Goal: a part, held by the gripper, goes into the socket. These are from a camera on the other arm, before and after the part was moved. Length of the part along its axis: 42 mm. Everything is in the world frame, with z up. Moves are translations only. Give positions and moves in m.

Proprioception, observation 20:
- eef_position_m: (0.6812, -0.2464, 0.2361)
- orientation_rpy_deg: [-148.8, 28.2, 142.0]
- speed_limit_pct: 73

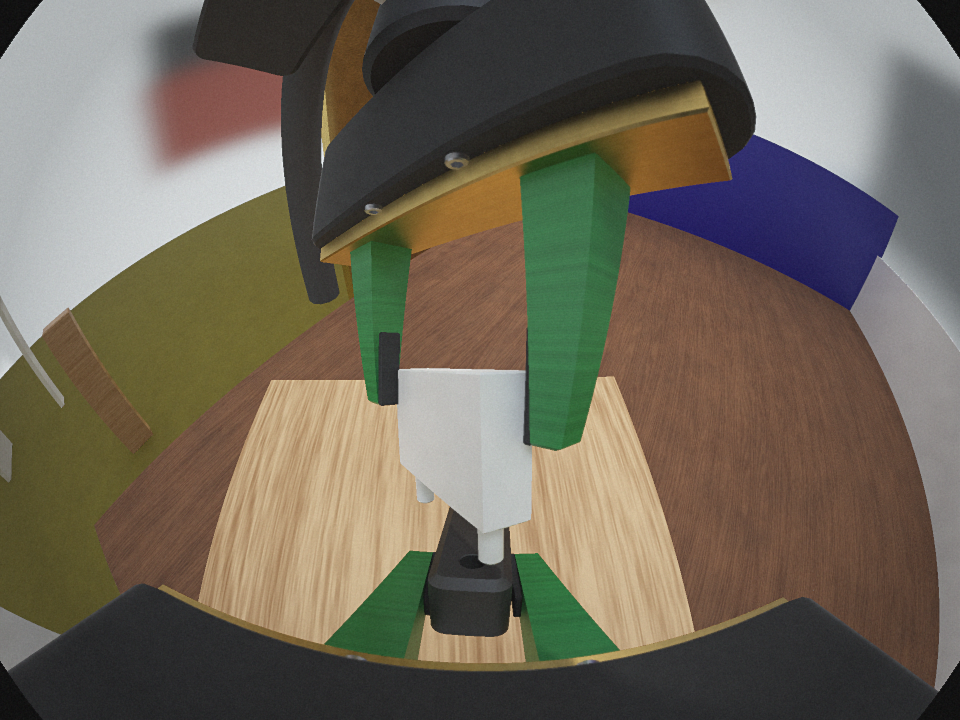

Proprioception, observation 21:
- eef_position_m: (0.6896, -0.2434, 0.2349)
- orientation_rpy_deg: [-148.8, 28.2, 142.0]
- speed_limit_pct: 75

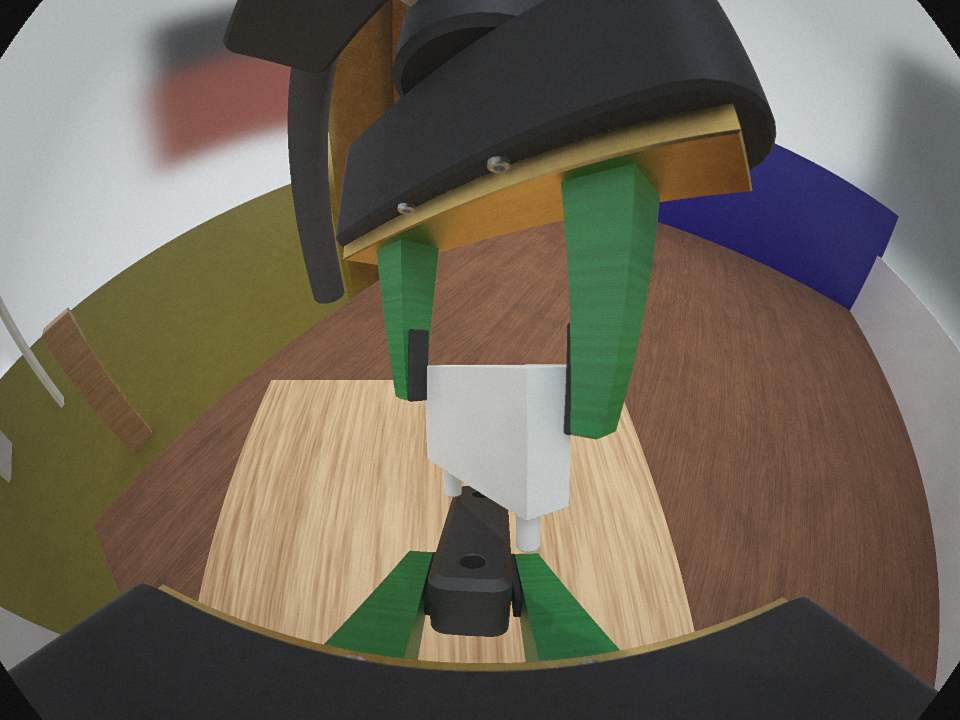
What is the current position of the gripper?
(0.6896, -0.2434, 0.2349)
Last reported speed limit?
75%
